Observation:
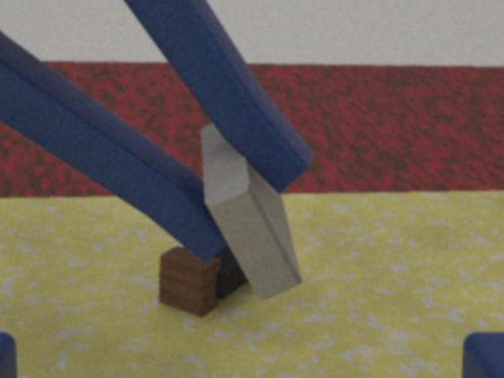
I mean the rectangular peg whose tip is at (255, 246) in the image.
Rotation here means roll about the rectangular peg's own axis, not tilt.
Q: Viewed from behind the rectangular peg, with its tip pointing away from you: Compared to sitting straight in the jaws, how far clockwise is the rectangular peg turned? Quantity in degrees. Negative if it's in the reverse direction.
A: -21
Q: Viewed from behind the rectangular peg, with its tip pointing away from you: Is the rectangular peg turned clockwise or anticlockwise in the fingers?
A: Anticlockwise
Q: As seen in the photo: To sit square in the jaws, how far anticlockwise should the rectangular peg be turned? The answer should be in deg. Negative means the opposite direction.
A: 21
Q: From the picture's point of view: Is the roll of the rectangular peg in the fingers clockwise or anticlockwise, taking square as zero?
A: Clockwise
